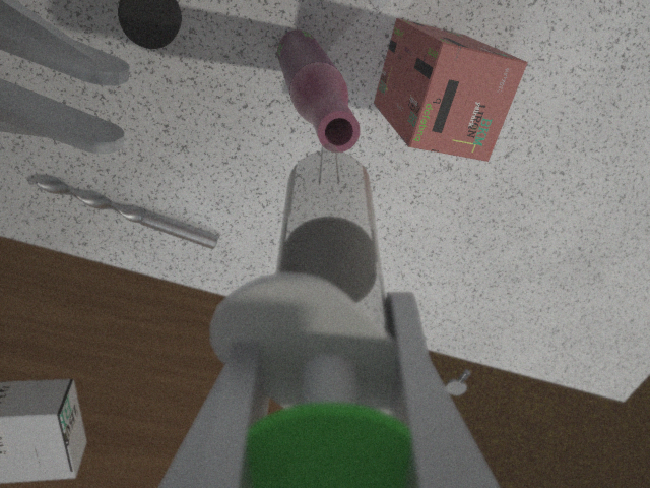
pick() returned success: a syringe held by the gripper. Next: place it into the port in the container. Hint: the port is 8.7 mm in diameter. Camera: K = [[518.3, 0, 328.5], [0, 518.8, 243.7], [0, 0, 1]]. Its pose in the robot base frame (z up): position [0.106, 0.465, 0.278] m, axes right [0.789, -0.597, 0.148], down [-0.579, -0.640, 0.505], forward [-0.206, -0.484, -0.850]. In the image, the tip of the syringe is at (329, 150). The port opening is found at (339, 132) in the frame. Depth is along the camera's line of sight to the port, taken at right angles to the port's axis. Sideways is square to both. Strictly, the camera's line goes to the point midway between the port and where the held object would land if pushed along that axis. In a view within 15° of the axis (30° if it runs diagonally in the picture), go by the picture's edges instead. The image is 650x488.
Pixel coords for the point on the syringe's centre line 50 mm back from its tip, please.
(329, 274)
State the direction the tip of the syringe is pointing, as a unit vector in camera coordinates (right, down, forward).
[0.00, -0.59, 0.81]
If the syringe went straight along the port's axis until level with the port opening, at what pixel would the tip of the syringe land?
(316, 120)
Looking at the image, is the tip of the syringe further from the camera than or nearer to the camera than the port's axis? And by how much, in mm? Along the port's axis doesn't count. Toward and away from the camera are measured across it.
Nearer, 6.4 mm
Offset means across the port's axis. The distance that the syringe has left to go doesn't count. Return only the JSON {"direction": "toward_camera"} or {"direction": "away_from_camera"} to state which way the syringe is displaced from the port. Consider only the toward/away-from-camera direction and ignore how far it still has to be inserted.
{"direction": "toward_camera"}
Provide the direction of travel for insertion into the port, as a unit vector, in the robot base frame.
[0.00, 0.00, -1.00]
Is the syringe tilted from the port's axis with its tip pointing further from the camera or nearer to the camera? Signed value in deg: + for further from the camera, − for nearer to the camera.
-1
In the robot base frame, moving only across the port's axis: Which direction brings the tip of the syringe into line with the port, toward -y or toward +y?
-y
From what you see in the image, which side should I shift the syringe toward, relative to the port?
The right
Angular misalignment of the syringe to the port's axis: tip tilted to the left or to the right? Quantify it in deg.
Right, 10°
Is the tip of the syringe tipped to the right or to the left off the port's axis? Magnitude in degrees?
Right, 10°
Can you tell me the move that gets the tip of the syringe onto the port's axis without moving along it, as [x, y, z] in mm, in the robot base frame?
[3.1, -7.3, 0.0]
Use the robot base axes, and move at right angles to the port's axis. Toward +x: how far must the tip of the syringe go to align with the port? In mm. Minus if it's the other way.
3.1
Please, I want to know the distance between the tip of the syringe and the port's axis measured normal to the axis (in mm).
7.9 mm
